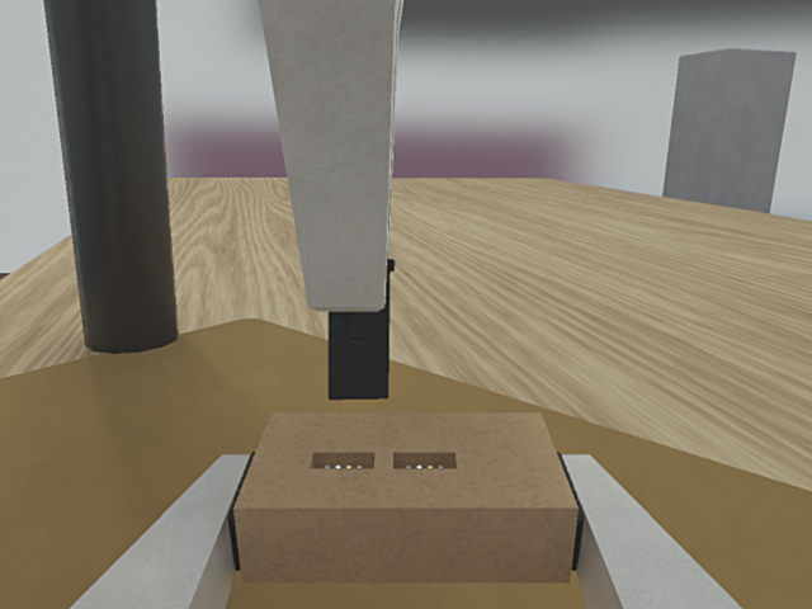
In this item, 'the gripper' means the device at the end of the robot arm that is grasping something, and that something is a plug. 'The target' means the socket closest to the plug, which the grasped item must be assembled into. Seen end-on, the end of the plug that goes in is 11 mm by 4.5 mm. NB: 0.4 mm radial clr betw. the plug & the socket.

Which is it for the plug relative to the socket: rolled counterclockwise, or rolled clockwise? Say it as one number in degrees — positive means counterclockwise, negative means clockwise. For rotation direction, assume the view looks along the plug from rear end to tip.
7
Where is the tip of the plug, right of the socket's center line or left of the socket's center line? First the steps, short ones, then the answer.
Tip at [358, 396], socket at [343, 460]
Gap along the axis ≈ 11.5 mm
Pushed straight in, it lands at [359, 450]
Its miss has a component of 17.0 px right
Scale that way ≈ 5.32 px/mm
Offset = 17.0 / 5.32 = 3.2 mm
Final answer: right
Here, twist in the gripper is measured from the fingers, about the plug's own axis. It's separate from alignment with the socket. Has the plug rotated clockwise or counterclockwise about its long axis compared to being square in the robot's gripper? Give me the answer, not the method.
counterclockwise
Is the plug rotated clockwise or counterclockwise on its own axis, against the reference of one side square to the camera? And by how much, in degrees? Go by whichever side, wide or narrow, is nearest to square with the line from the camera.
counterclockwise, 3 degrees
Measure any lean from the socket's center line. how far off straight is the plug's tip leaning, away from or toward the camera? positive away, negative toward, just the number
-13°
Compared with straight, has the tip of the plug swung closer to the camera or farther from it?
closer
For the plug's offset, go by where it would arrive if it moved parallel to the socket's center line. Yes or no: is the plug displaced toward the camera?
No
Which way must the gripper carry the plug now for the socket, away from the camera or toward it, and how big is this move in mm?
Toward the camera, 3.1 mm.
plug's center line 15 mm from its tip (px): [358, 316]
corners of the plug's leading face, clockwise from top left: [328, 394], [386, 393], [388, 399], [328, 400]
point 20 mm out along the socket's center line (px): [339, 363]
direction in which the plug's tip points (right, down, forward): [-0.02, 0.99, 0.13]
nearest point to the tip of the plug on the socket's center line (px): [340, 405]
